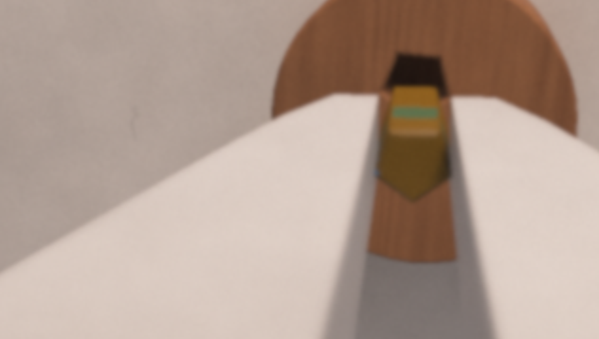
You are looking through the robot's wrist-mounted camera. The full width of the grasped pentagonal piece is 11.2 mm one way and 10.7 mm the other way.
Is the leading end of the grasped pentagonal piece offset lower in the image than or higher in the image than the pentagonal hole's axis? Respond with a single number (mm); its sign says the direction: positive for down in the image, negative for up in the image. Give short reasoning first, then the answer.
Tip at [414, 114], pentagonal hole at [415, 84]
Gap along the axis ≈ 20.7 mm
Pushed straight in, it lands at [420, 85]
Its miss has a component of 1.7 px down in the image
Scale that way ≈ 5.1 px/mm
Offset = 1.7 / 5.1 = 0.3 mm
So: +0.3

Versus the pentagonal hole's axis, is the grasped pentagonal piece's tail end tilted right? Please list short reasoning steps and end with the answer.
Tip at [414, 114]
20 mm back along its center line: [413, 145]
If it were straight, that would be at [407, 149]
The difference has a component of 6.3 px right
At about 6.74 px/mm, that's 6.3 / 6.74 = 0.9 mm
Its tail end leans asin(0.9 / 20) = 3° that way, so its tip points left
So: Yes
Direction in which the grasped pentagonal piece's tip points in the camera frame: [0.00, -0.25, 0.97]
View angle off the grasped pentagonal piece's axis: 13 degrees
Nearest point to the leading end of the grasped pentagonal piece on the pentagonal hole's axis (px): [409, 112]
